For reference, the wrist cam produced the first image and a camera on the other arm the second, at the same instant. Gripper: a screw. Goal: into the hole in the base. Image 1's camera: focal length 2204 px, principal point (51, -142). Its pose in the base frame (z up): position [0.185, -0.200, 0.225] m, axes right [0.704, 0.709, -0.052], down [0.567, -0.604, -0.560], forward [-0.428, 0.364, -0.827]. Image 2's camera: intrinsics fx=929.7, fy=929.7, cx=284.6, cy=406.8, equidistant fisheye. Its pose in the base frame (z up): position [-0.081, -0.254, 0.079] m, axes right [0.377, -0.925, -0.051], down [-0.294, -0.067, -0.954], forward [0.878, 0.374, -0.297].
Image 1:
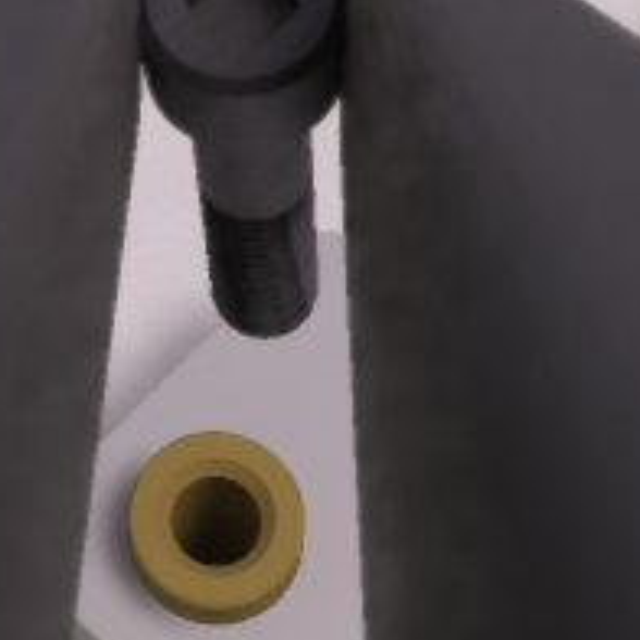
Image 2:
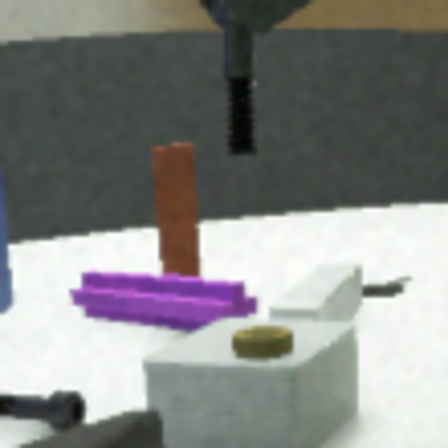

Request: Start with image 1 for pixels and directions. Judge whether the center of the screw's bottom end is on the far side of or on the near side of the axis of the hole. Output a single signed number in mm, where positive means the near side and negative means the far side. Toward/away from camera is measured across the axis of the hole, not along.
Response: -1.8
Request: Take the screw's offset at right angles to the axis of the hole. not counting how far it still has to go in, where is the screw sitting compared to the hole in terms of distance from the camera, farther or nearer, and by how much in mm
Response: farther, 1.8 mm
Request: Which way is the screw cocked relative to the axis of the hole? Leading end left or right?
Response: right
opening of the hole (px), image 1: (216, 516)
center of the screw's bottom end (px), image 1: (264, 290)
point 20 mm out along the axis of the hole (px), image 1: (218, 442)
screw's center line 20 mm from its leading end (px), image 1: (254, 171)
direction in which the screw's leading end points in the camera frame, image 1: [0.11, 0.56, 0.82]
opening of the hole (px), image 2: (262, 332)
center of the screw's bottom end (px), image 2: (242, 154)
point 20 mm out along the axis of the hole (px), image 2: (257, 259)
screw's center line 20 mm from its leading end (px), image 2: (239, 79)
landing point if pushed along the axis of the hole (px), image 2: (252, 330)
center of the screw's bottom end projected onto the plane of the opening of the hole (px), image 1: (250, 499)
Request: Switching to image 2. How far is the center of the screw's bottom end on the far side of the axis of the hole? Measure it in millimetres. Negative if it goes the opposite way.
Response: 2.4
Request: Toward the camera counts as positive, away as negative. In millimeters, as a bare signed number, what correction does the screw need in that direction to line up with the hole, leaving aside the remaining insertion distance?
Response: 2.4
